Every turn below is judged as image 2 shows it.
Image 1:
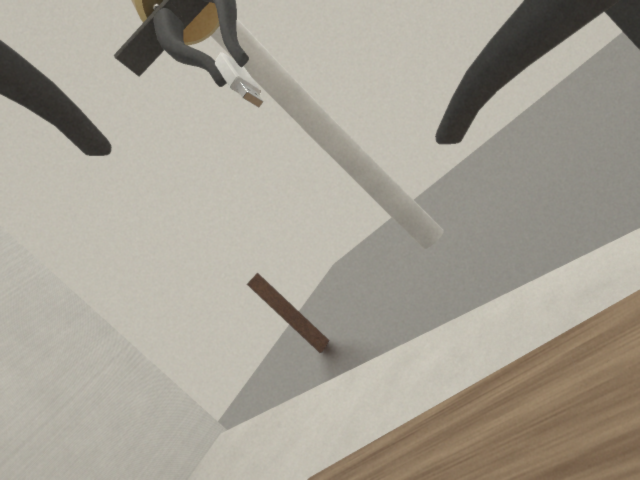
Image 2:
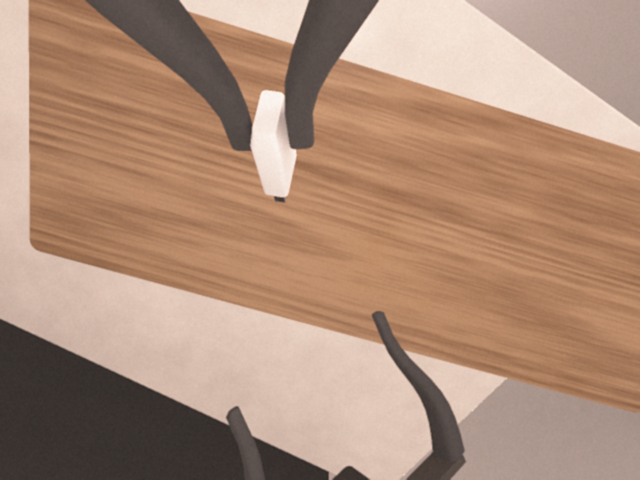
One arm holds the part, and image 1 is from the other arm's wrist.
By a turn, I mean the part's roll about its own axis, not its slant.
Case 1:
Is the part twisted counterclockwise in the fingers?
No
